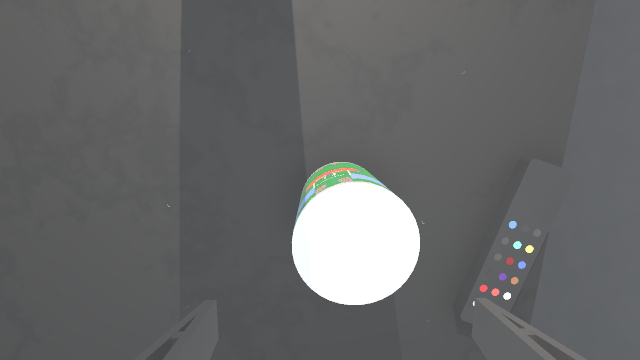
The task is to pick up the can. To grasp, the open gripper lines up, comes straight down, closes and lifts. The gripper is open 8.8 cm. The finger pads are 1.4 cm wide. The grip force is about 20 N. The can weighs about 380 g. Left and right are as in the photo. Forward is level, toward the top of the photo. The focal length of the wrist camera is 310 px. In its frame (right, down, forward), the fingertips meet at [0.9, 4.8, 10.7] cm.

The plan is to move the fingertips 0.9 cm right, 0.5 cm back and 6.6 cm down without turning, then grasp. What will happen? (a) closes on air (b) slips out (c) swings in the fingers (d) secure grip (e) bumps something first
a

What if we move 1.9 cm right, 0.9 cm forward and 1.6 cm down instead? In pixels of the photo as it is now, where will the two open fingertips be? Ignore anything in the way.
[277, 272] and [503, 270]

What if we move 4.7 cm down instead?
[247, 261] and [425, 260]

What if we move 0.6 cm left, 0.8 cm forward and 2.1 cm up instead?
[169, 338] and [491, 335]

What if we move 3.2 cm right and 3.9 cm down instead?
[311, 267] and [498, 266]
